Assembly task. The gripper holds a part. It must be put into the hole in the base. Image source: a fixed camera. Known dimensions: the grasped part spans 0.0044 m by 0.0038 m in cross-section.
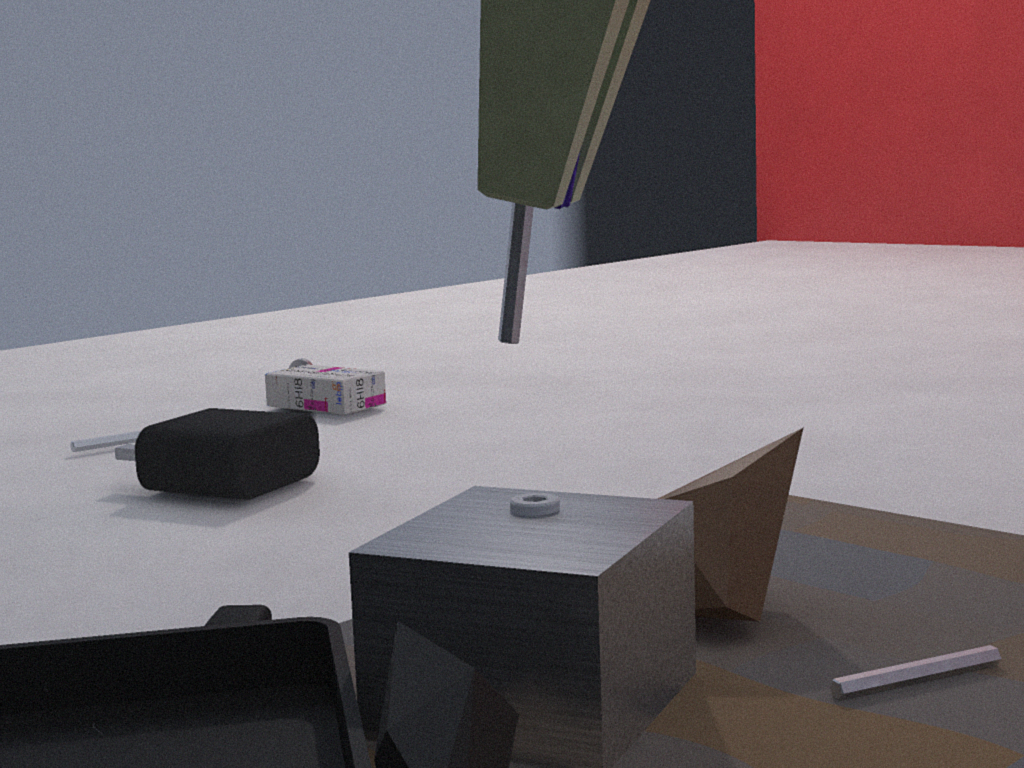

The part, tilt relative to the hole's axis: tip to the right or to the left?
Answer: left

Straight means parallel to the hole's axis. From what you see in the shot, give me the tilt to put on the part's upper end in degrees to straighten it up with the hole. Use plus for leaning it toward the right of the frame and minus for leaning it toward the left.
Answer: -8°
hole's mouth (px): (534, 498)
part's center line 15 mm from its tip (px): (516, 266)
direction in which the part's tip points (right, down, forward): [-0.11, 0.98, 0.17]

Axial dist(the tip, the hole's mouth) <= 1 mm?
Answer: no
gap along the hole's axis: 31.3 mm
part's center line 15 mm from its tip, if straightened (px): (505, 266)
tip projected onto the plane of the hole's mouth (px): (514, 497)
